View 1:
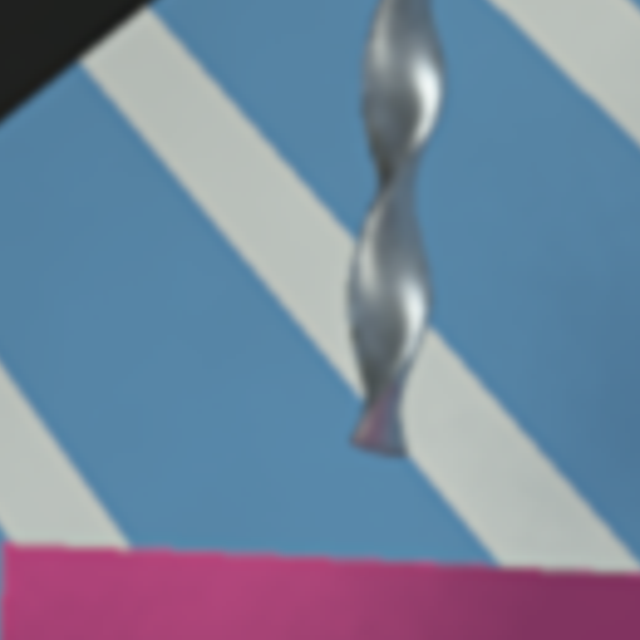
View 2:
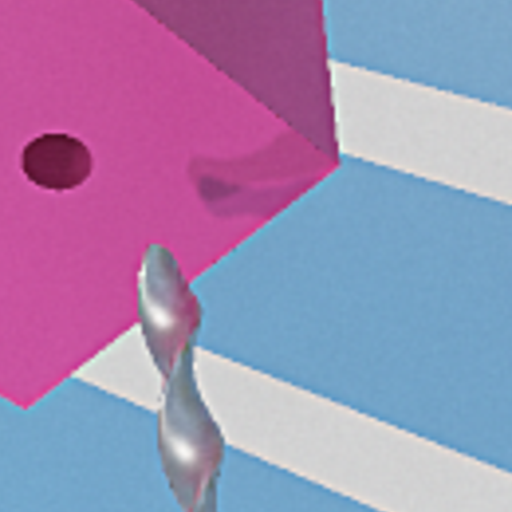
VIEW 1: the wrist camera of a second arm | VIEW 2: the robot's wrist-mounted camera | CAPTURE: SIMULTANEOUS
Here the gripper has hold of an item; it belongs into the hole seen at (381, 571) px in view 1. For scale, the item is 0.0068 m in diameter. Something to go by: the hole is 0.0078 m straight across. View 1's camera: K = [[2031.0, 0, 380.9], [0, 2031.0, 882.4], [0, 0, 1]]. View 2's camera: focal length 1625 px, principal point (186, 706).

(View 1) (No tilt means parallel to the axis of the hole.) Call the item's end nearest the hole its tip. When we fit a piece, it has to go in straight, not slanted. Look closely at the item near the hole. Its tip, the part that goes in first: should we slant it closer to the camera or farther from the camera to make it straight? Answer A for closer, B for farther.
B
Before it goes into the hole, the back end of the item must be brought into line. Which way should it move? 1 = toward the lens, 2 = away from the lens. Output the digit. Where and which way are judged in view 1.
1
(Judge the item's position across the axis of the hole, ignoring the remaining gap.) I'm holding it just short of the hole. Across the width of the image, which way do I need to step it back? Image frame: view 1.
To the right.
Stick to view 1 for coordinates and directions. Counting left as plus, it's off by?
0.6 mm
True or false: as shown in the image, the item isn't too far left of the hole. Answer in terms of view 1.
False
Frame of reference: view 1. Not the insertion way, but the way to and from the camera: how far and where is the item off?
12.3 mm too far from the camera
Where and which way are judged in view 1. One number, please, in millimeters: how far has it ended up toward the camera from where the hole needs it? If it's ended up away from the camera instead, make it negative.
-12.3 mm
